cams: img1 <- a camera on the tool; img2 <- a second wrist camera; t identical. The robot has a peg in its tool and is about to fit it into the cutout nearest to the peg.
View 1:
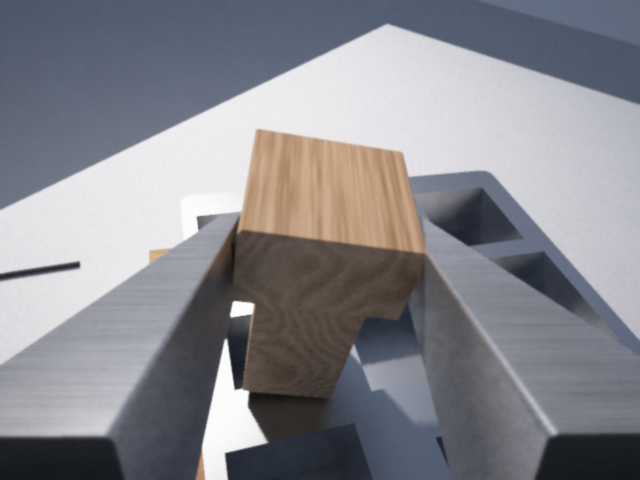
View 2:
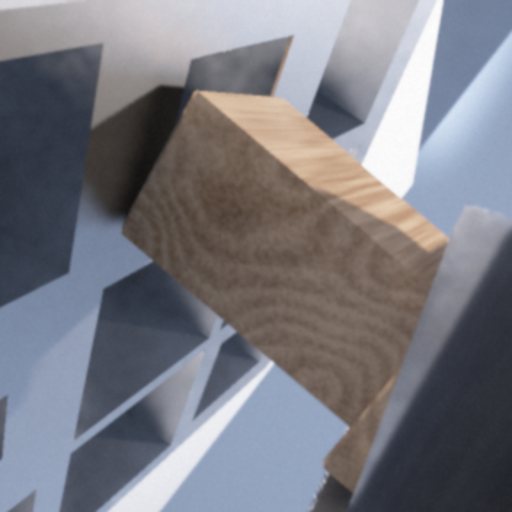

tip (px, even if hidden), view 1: (288, 357)
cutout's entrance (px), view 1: (270, 344)
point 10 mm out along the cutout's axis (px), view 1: (271, 331)
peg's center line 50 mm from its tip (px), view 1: (307, 284)
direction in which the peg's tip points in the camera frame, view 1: [-0.19, 0.71, 0.68]
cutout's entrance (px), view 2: (226, 120)
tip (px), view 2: (202, 158)
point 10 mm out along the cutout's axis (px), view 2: (260, 144)
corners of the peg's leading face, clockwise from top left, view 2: (193, 92), (274, 98), (209, 207), (122, 225)
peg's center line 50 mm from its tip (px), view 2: (367, 297)
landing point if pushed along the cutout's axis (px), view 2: (194, 152)
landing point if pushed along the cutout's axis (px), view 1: (288, 360)

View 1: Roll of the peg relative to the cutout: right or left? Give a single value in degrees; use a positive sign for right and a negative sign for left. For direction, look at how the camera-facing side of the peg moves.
-15

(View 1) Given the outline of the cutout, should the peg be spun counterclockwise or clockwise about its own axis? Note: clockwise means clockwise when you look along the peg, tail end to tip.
counterclockwise

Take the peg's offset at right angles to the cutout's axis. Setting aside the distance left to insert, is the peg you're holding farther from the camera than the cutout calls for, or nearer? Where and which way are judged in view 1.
Nearer

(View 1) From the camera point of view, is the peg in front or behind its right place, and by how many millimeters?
In front, 7.7 mm

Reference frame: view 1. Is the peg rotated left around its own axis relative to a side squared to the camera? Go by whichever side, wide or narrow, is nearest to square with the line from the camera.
no

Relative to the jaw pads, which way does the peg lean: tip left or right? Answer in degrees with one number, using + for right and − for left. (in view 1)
-10

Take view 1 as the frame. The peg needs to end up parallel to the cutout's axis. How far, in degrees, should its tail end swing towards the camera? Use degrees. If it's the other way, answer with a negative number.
-1
